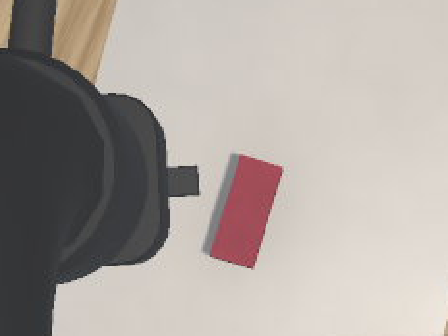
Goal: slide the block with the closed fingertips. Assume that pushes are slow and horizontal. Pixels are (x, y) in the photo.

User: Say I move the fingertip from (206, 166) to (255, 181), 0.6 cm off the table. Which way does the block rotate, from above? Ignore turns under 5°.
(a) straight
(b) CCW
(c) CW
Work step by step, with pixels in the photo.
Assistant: In the photo, it goes mostly right.
The center of mass is at (246, 212).
The push's line passes above the center of mass.
Pushing right, above the center of mass, turns it clockwise.
Answer: c
